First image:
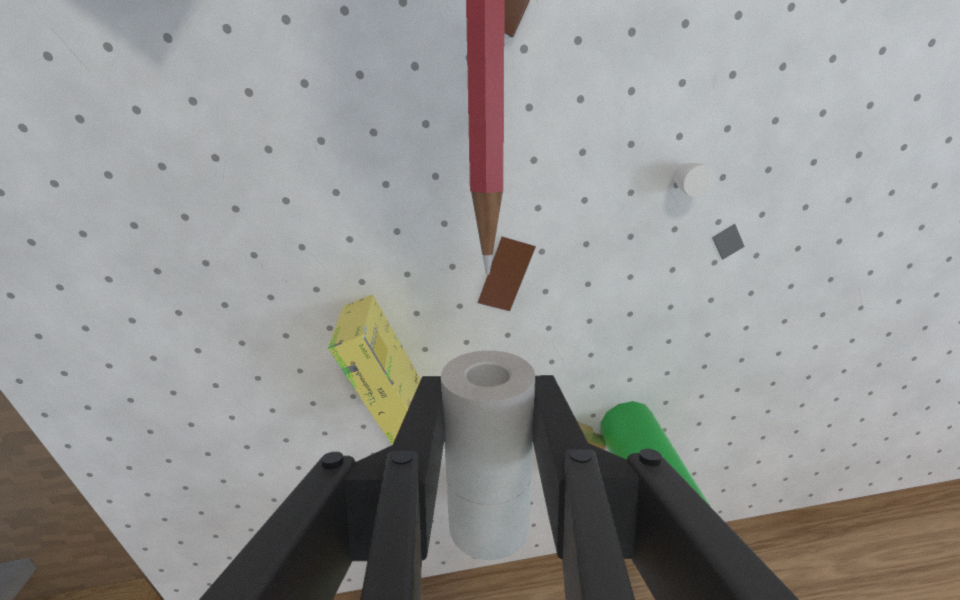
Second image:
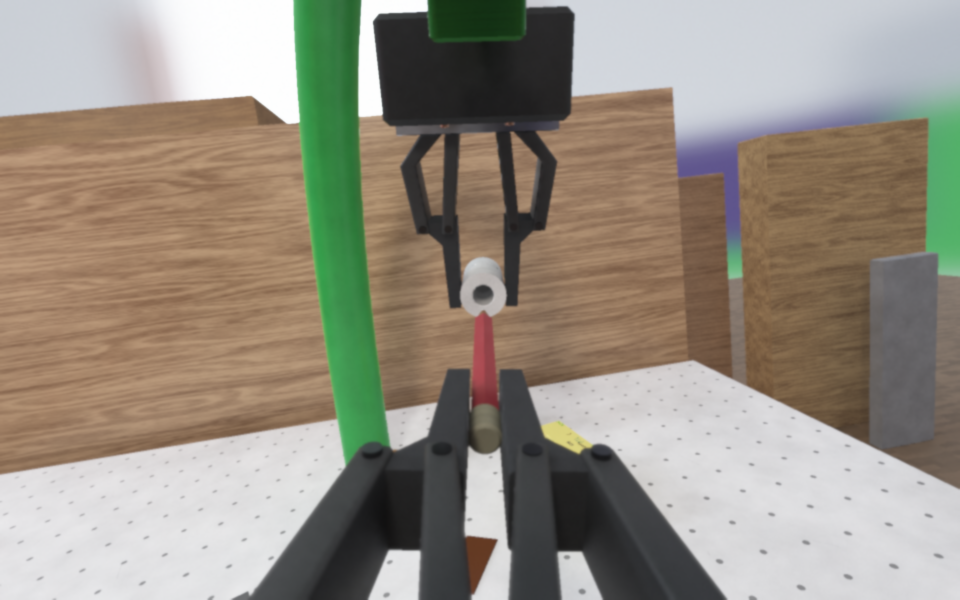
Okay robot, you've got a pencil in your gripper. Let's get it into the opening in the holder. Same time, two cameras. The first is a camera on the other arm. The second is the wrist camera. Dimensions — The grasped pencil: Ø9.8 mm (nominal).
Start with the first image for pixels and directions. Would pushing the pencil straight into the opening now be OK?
Yes. It's lined up and straight, so push it straight in.
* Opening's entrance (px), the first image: (487, 373)
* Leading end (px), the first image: (487, 273)
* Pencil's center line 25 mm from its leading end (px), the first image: (486, 181)
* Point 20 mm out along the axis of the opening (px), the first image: (487, 313)
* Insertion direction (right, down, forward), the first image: [0.01, 0.93, 0.37]
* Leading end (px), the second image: (483, 309)
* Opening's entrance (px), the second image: (483, 295)
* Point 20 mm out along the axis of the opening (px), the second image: (483, 303)
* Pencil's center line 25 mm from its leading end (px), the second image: (483, 323)
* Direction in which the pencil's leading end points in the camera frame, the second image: [-0.01, -0.24, 0.97]
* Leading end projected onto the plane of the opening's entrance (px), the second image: (483, 295)
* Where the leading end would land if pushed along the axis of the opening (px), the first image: (488, 373)
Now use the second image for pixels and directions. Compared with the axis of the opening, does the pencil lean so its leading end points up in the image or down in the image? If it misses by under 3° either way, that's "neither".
neither
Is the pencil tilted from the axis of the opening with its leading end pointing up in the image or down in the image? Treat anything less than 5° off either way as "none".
none
